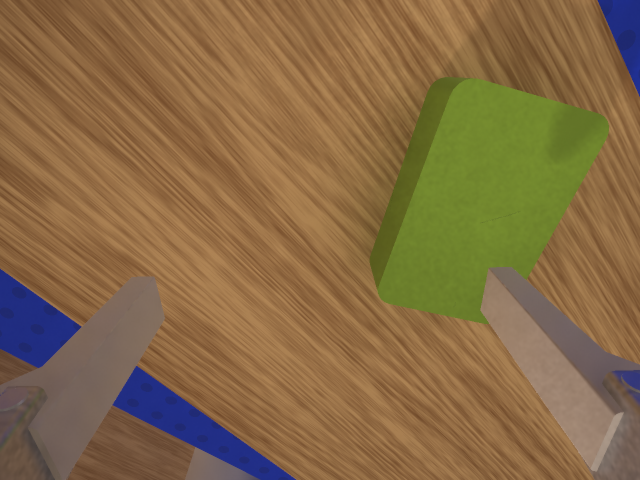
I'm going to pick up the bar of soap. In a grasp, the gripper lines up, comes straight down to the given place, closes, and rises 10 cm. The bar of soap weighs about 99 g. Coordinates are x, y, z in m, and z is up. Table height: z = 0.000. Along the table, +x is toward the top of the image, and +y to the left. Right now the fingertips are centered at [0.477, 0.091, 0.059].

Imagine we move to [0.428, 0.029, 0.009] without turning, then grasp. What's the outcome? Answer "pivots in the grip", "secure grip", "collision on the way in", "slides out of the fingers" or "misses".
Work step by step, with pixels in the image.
Open fingertips: [350, 323] and [549, 318]
Their height above the table: 0.009 m
Way in: clear.
Between the pads: nothing. They close 0.003 m to the side of it.
Answer: misses

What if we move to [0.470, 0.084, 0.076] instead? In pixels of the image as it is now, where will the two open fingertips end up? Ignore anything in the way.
[168, 357] and [533, 348]

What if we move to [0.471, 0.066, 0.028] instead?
[261, 264] and [513, 257]

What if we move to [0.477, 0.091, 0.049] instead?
[172, 279] and [470, 271]

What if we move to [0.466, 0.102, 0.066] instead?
[120, 343] and [448, 334]
